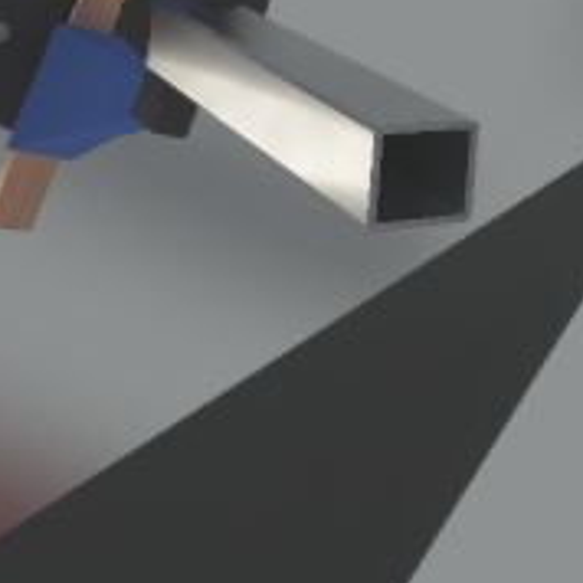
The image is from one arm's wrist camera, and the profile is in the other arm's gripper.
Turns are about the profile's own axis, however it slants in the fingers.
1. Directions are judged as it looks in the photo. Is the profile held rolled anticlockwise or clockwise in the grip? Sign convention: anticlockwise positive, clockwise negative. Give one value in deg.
16
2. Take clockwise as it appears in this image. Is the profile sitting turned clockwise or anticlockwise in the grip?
anticlockwise
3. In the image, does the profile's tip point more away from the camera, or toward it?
toward
